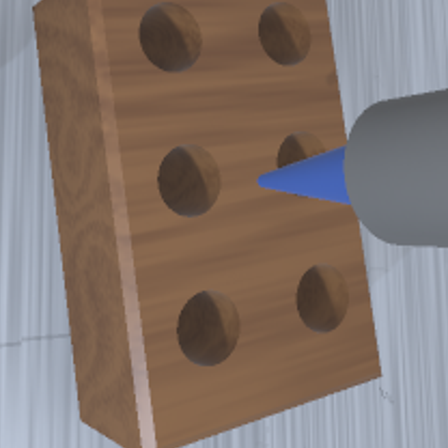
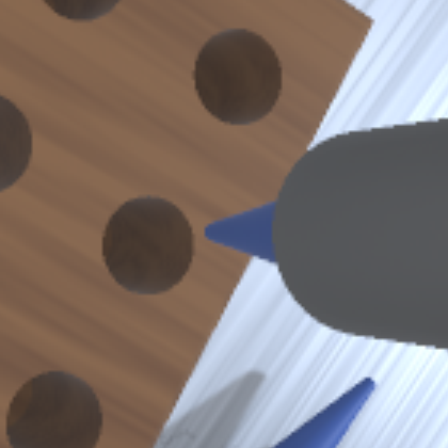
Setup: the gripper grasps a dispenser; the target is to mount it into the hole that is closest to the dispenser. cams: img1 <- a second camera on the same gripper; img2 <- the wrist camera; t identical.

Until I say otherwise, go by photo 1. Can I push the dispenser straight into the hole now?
No. Move the dispenser 1 mm up in the image and 2 mm towards the camera. Then guide it straight in.
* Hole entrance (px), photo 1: [190, 180]
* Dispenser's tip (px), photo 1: [262, 180]
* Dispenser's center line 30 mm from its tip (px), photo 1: [404, 171]
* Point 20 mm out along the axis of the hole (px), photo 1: [252, 174]
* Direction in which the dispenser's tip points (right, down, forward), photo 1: [-0.50, 0.12, 0.85]
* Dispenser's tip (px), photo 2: [212, 232]
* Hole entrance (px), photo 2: [148, 245]
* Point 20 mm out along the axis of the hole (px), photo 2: [222, 251]
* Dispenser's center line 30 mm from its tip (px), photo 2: [371, 233]
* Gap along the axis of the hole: 20 mm
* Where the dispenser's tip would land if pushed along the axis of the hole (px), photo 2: [140, 229]
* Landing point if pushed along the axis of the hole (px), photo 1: [200, 186]
